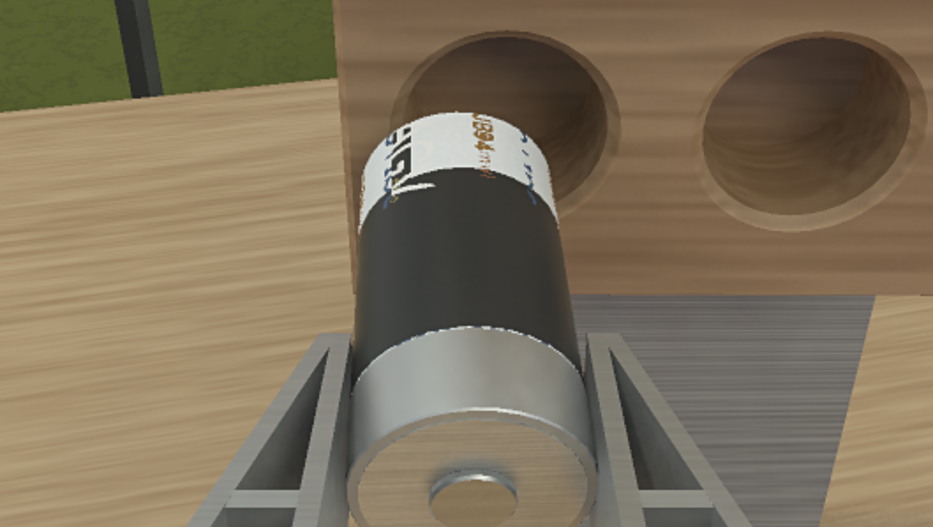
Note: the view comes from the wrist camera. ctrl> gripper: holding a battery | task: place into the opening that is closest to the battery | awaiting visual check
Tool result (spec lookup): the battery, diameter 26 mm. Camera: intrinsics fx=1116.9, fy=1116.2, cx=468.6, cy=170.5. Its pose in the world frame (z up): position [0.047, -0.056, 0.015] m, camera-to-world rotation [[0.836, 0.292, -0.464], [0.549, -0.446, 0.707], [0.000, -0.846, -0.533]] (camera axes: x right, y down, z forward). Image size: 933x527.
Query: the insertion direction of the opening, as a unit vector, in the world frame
[-0.54, 0.84, 0.00]

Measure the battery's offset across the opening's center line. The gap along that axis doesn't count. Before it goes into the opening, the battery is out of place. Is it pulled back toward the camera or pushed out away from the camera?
Pushed out

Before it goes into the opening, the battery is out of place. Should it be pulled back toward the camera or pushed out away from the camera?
Pulled back

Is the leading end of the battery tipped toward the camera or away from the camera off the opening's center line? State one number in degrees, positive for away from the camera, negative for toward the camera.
-6

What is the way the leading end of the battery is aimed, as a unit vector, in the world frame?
[-0.58, 0.81, 0.10]

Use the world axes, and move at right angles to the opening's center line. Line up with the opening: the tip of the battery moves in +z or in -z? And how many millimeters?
+z, 6 mm

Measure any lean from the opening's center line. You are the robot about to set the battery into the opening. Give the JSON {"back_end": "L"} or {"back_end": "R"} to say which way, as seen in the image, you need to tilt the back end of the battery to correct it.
{"back_end": "L"}

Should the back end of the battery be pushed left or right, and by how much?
Left, 3°

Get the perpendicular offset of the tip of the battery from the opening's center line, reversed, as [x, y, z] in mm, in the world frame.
[5.6, 3.6, 5.8]
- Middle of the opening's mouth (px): (505, 136)
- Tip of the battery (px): (456, 188)
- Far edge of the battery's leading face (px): (457, 258)
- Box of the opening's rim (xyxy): [402, 43, 608, 220]
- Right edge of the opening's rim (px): (608, 135)
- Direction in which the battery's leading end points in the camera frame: [-0.04, -0.61, 0.79]
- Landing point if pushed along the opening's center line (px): (456, 171)
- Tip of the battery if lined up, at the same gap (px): (505, 152)
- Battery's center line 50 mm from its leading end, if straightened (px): (449, 463)
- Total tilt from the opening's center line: 6°
